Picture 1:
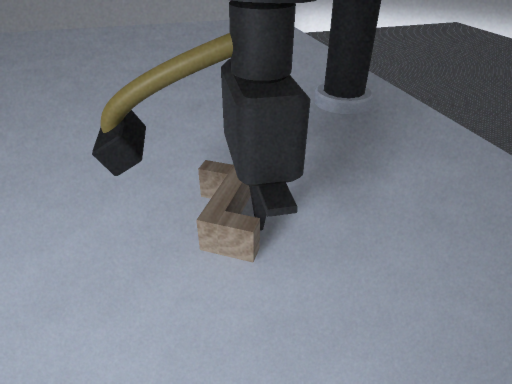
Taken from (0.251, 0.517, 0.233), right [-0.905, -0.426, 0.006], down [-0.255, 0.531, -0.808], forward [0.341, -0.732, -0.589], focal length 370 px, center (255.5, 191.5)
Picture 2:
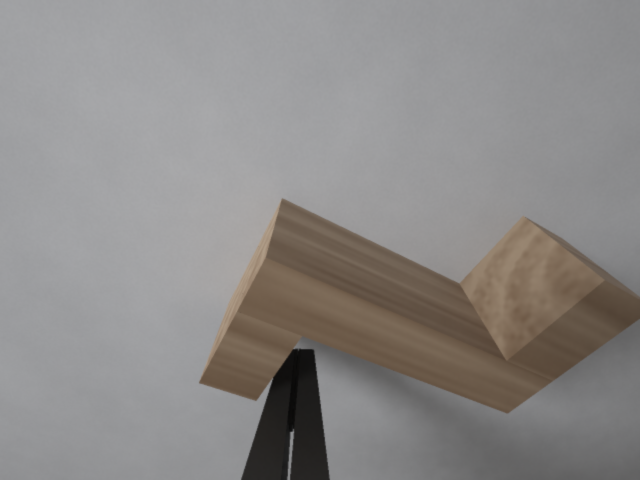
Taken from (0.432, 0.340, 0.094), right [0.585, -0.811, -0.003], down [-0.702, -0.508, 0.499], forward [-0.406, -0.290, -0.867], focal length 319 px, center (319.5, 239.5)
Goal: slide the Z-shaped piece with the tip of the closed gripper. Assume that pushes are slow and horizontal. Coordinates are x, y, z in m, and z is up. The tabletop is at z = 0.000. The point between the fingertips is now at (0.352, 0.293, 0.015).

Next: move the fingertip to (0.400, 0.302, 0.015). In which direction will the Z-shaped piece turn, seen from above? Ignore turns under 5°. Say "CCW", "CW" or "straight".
CW

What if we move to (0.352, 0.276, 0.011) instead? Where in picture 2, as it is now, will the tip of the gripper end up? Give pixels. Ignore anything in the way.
(334, 361)

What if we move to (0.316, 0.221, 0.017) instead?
(382, 461)

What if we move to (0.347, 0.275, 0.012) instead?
(329, 373)
